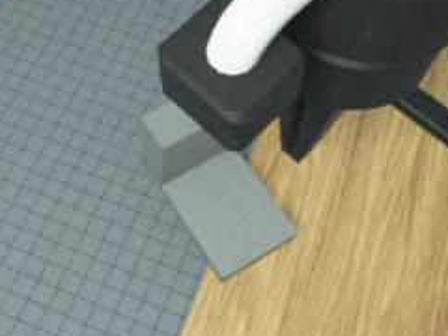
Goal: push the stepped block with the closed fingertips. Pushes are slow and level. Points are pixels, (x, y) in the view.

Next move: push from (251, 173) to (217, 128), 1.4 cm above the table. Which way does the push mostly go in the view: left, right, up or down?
up

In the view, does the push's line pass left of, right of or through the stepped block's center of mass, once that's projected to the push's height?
Right of it

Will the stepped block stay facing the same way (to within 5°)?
No.
